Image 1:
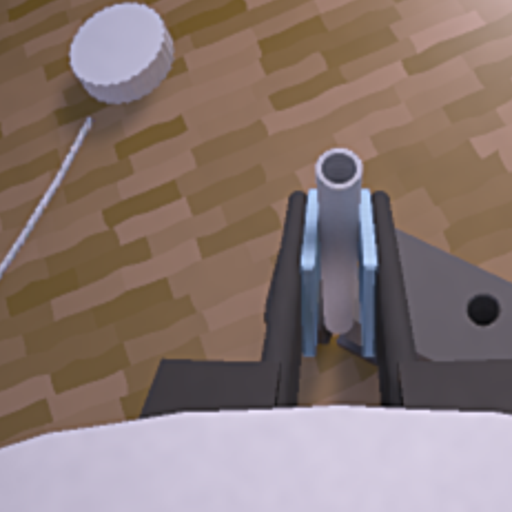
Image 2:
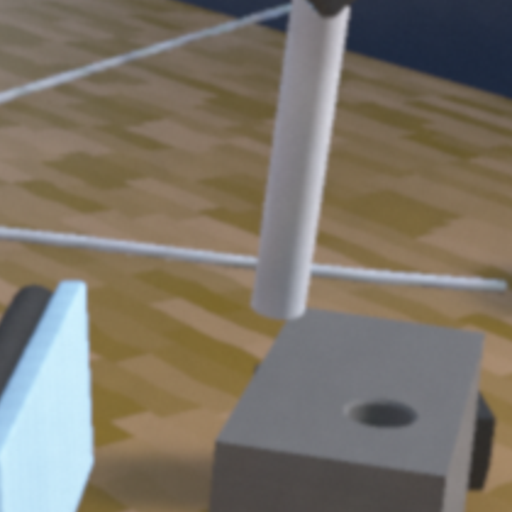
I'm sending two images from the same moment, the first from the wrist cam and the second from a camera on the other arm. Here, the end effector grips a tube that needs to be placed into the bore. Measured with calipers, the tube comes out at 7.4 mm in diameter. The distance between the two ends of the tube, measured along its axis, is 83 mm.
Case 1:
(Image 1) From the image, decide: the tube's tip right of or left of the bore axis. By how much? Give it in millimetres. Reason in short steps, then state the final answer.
Leading end at (339, 319), bore at (483, 310)
Gap along the axis ≈ 0.6 mm
Pushed straight in, it lands at (339, 320)
Its miss has a component of 144.0 px left
Scale that way ≈ 3.98 px/mm
Offset = 144.0 / 3.98 = 36.2 mm
=> Left, 36.2 mm

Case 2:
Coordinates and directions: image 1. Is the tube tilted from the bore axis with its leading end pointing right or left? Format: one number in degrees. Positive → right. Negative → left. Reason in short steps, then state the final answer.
Leading end at (339, 319)
50 mm back along its center line: (339, 246)
If it were straight, that would be at (305, 246)
The difference has a component of 33.0 px right
At about 5.11 px/mm, that's 33.0 / 5.11 = 6.5 mm
Its tail end leans asin(6.5 / 50) = 7° that way, so its leading end points left
=> -7

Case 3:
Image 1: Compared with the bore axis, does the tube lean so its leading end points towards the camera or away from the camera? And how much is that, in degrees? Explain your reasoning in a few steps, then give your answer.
If it were straight, the tube would be seen about 18° from end-on
It's seen about 17° from end-on
Its tail end leans 18 - 17 = 1° towards the camera, so its leading end points away from the camera
=> Away, 1 degree
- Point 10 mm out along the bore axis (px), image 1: (484, 298)
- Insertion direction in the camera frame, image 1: [0.13, 0.52, 0.84]
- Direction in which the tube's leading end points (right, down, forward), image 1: [0.00, 0.52, 0.85]
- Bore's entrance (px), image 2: (380, 412)
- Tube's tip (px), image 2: (277, 306)
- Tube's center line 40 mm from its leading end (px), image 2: (315, 37)
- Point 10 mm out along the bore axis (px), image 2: (388, 336)
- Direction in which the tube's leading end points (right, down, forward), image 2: [-0.15, 0.93, 0.34]
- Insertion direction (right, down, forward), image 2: [-0.10, 0.97, 0.22]
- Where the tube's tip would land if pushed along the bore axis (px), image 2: (277, 311)

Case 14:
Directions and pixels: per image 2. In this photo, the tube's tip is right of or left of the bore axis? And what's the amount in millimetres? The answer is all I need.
Left, 14.7 mm
